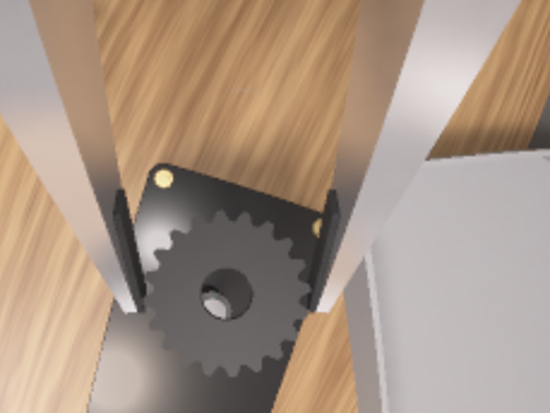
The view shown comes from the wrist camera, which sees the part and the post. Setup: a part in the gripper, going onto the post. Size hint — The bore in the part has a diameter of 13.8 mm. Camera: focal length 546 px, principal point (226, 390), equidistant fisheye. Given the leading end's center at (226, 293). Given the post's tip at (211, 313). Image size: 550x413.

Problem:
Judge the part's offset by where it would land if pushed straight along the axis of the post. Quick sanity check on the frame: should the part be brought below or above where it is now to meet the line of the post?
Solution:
Below
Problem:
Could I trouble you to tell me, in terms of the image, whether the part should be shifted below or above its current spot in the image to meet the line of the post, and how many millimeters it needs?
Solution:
Below, 11 mm
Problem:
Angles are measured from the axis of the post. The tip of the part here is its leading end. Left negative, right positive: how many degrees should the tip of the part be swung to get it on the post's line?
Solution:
-10°
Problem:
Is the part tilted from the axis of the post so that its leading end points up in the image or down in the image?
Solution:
down
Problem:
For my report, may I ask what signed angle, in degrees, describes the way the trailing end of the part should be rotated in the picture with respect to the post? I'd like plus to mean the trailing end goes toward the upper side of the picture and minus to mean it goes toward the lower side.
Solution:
-10°
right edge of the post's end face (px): (226, 312)
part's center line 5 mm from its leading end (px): (226, 293)
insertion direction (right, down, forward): [-0.17, -0.36, 0.92]
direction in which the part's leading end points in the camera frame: [0.00, -0.20, 0.98]
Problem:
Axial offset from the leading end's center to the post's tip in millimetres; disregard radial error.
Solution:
Unclear from this far: roughly 9 to 28 mm. A closer look would settle it.
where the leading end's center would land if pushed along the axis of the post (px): (213, 279)
